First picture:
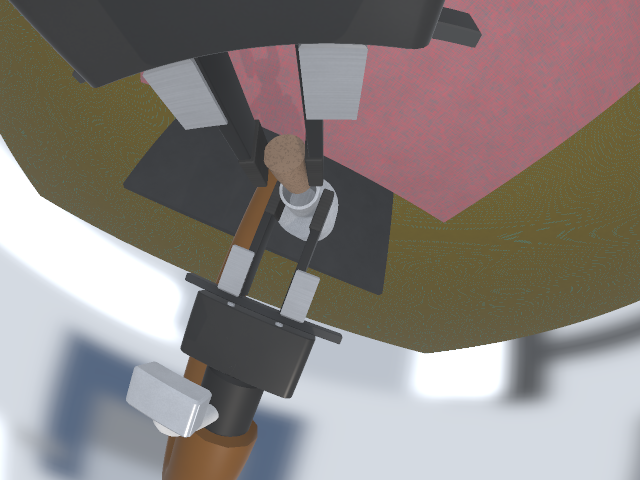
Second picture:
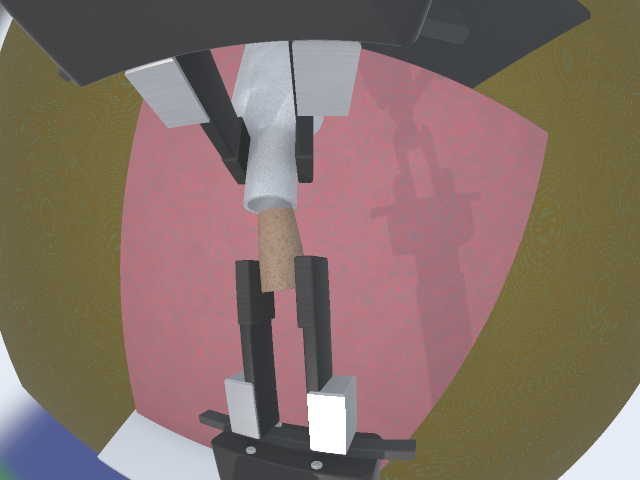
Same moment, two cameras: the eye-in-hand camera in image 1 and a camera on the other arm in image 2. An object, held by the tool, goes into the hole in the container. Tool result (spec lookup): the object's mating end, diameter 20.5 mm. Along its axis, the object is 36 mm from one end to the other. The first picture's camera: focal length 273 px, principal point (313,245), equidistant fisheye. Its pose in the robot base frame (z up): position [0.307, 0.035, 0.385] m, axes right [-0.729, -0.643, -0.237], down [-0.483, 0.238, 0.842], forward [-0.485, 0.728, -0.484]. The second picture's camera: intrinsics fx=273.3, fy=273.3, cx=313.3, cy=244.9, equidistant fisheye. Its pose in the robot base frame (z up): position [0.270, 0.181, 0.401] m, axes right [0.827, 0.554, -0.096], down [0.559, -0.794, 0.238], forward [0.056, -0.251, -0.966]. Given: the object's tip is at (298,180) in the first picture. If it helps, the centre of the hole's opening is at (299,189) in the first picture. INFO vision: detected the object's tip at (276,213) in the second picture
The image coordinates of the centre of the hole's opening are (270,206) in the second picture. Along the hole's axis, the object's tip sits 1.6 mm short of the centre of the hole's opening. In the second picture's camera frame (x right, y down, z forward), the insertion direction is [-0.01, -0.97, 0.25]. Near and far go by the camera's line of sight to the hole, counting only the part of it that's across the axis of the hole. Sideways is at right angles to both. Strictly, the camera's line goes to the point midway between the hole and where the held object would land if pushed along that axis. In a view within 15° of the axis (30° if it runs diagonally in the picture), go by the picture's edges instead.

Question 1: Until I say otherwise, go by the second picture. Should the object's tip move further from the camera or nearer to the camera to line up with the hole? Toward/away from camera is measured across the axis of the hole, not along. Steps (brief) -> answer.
The second picture: leading end at (276,213), hole at (270,206)
The first picture: leading end at (298,180), hole at (299,189)
Let g be the gap along the axis, d the offset away from the second picture's camera, and s the offset to the right in the second picture
s ≈ 3.0 mm
In the second picture it looks 3.1 mm out along the axis: 0.92 g + 0.38 d = 3.1
In the first picture it looks 1.6 mm across the axis (right is positive): 0.8 d - 0.61 s = 1.6
Solving: g = 1.6 mm, d = 4.3 mm
Answer: nearer
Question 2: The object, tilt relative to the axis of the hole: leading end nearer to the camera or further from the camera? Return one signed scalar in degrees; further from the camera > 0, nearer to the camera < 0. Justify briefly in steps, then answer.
If it were straight, the object would be seen about 69° from end-on
It's seen about 74° from end-on
Its rear end leans 74 - 69 = 5° further from the camera, so its leading end points nearer to the camera
Answer: -5
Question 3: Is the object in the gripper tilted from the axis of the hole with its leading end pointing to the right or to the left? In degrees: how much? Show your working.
Leading end at (276,213)
30 mm back along its center line: (283,276)
If it were straight, that would be at (274,276)
The difference has a component of 9.8 px to the right
At about 2.21 px/mm, that's 9.8 / 2.21 = 4.4 mm
Its rear end leans asin(4.4 / 30) = 8° that way, so its leading end points to the left
Answer: 8° left
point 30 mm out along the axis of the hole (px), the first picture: (293,176)
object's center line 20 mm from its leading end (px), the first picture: (291,166)
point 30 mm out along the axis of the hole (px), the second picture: (267,271)
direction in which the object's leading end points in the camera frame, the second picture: [-0.14, -0.98, 0.15]
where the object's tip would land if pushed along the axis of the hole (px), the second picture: (276,210)
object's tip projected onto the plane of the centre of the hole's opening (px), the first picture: (298,181)
